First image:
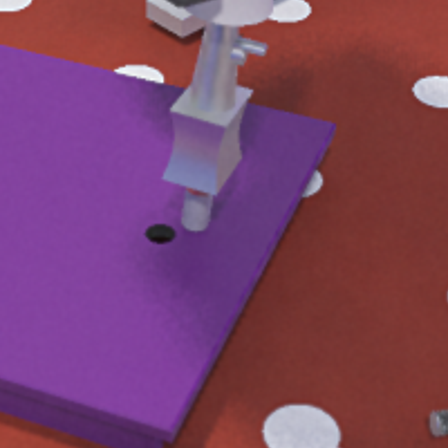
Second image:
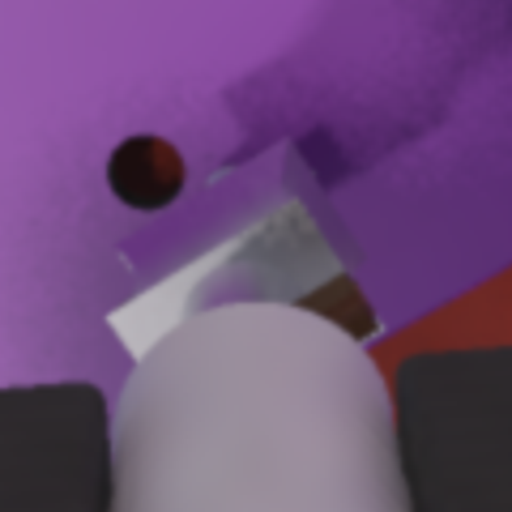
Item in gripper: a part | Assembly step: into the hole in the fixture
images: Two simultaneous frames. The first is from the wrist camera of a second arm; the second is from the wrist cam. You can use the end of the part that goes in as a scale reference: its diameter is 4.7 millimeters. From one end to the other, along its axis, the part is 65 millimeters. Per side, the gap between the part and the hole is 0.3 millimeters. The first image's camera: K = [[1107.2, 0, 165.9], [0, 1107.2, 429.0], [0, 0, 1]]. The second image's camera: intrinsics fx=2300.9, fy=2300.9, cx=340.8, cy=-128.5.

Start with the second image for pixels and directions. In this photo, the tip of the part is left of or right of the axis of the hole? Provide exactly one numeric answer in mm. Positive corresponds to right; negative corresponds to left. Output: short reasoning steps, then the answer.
Tip at (237, 197), hole at (146, 172)
Gap along the axis ≈ 0.4 mm
Pushed straight in, it lands at (237, 195)
Its miss has a component of 94.3 px right
Scale that way ≈ 15.02 px/mm
Offset = 94.3 / 15.02 = 6.3 mm
Final answer: 6.3

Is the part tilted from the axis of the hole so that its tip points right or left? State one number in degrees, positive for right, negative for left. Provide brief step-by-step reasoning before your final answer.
Tip at (237, 197)
30 mm back along its center line: (249, 368)
If it were straight, that would be at (190, 367)
The difference has a component of 56.1 px right
At about 18.65 px/mm, that's 56.1 / 18.65 = 3.0 mm
Its back end leans asin(3.0 / 30) = 6° that way, so its tip points left
Final answer: -6
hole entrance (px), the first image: (160, 233)
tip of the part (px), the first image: (194, 223)
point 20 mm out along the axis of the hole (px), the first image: (161, 132)
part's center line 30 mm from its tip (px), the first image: (217, 59)
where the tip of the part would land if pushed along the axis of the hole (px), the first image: (194, 225)
